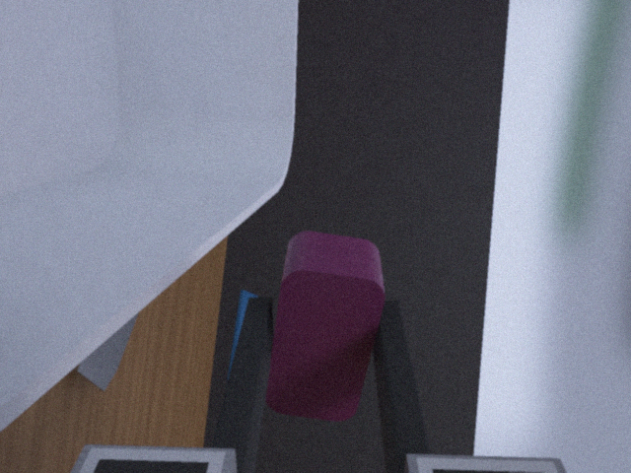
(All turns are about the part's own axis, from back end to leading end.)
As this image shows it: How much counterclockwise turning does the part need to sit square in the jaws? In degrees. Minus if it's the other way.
8
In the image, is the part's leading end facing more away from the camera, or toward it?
away
